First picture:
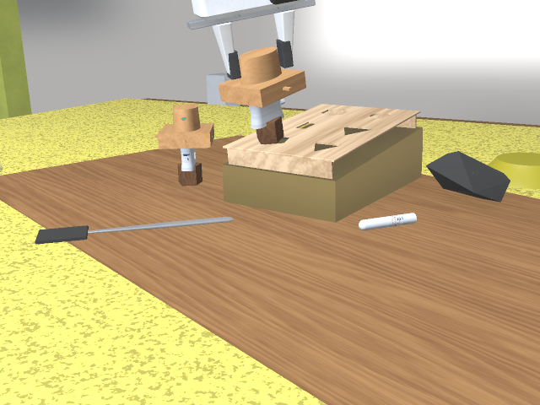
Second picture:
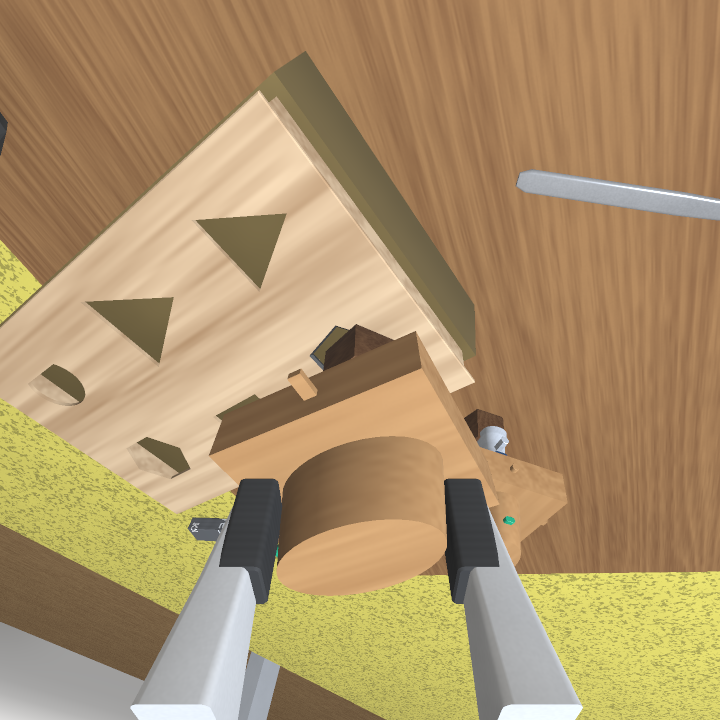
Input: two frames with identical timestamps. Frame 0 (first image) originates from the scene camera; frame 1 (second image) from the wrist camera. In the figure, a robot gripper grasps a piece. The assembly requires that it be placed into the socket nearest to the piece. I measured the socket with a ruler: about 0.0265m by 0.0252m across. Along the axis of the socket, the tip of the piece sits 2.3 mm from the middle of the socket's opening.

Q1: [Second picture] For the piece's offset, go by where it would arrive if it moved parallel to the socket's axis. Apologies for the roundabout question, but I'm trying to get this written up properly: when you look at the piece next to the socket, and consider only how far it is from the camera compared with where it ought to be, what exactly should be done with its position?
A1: Move it farther from the camera
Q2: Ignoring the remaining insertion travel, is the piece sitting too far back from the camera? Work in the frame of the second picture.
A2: No.
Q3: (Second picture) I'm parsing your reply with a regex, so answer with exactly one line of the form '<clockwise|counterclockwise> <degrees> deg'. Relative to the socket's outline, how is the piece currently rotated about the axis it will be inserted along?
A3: clockwise 8 deg
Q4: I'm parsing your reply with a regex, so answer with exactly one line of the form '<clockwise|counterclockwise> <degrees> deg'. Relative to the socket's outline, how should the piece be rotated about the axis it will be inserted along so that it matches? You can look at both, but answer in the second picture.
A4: counterclockwise 8 deg
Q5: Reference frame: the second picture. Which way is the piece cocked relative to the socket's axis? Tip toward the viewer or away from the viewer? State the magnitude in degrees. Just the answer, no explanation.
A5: 4 deg away
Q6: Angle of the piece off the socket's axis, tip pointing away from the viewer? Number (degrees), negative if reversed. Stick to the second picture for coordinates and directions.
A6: 4
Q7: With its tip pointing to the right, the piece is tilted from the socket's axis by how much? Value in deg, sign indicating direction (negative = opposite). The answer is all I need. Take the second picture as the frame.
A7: -4
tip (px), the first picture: (270, 139)
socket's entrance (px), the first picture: (274, 140)
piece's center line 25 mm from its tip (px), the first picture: (266, 114)
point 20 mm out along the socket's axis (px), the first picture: (272, 119)
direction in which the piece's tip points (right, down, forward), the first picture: [0.13, 0.89, 0.43]
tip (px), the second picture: (362, 353)
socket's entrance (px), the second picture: (349, 357)
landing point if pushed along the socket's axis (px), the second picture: (363, 349)
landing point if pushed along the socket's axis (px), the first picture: (270, 142)
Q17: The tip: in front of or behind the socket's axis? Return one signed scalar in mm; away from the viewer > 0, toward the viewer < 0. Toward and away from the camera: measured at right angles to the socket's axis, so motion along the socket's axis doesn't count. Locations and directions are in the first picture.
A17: -5.5
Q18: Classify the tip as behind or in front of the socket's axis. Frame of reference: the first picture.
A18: in front
